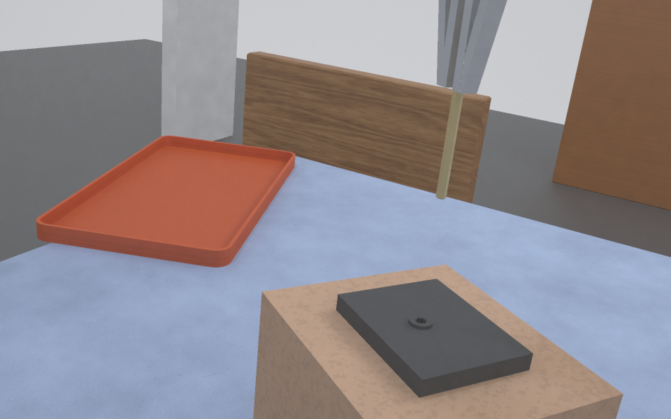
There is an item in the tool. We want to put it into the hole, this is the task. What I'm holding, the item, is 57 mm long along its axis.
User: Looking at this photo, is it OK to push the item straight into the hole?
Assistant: Yes. It's lined up and straight, so guide it straight in.
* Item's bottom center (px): (440, 197)
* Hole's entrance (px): (420, 320)
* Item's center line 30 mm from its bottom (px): (456, 100)
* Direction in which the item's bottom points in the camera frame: [-0.10, 0.93, 0.36]
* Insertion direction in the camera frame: [-0.10, 0.93, 0.36]
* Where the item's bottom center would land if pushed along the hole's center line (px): (420, 319)
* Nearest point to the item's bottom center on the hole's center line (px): (441, 198)
